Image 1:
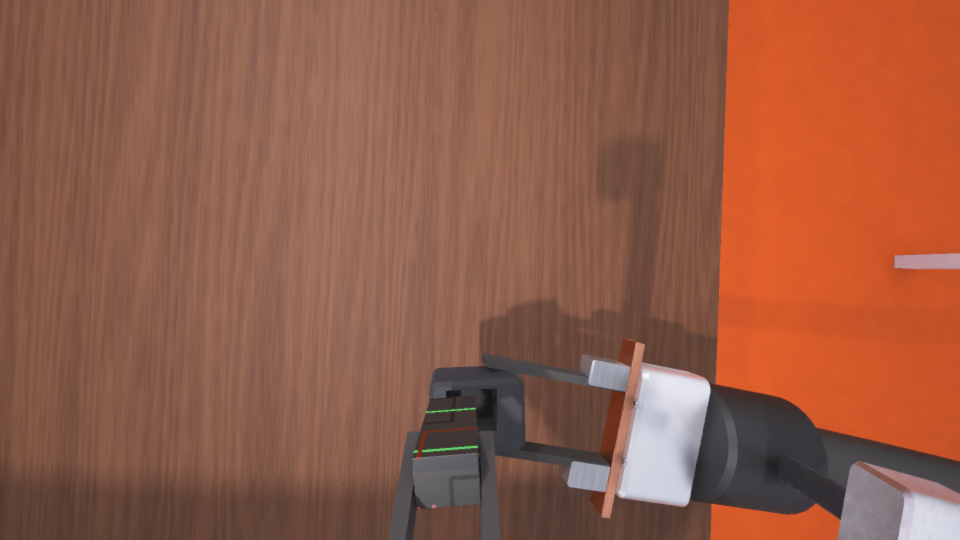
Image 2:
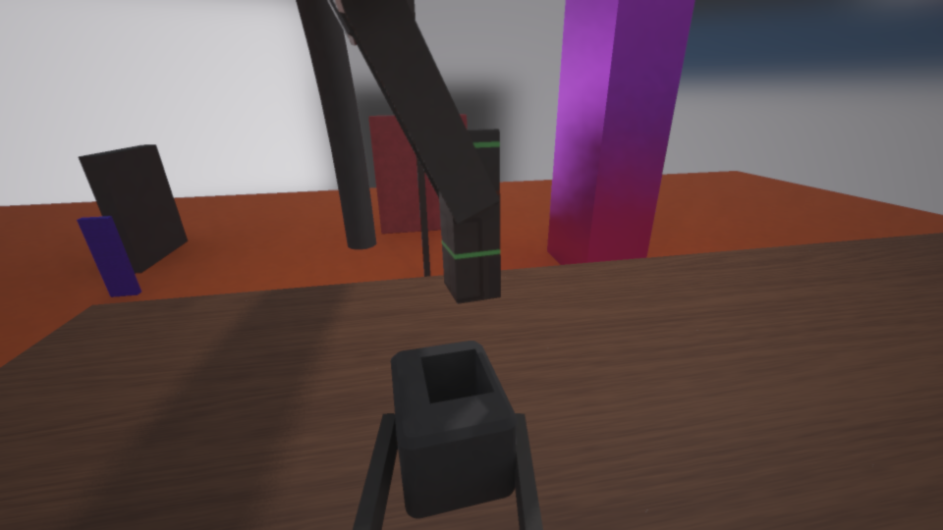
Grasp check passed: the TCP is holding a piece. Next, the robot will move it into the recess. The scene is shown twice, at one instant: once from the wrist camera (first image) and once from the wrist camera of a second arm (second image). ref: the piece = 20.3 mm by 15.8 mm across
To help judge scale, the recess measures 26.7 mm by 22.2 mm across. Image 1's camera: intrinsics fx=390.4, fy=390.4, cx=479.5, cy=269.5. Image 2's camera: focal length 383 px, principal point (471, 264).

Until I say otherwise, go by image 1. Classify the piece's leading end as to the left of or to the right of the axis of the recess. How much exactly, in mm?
left, 8.8 mm
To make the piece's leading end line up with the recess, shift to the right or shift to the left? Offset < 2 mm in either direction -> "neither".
right
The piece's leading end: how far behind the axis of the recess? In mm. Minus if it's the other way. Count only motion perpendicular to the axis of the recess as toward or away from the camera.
-9.7
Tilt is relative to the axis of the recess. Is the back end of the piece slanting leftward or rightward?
It slants leftward.
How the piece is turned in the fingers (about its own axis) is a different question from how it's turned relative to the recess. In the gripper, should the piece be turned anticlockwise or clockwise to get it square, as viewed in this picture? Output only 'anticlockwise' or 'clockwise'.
clockwise
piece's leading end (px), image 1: (454, 414)
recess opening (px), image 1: (471, 410)
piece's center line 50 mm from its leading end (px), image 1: (447, 472)
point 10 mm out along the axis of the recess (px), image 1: (473, 418)
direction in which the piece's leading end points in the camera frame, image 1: [-0.03, 0.00, 1.00]
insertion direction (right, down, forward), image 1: [-0.08, 0.00, 1.00]
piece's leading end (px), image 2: (471, 290)
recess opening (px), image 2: (455, 373)
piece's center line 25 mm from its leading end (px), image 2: (468, 223)
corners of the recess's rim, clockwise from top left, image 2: (420, 357), (475, 348), (494, 392), (430, 403)
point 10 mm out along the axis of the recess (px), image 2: (454, 350)
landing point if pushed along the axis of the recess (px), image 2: (472, 355)
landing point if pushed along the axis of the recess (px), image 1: (453, 394)
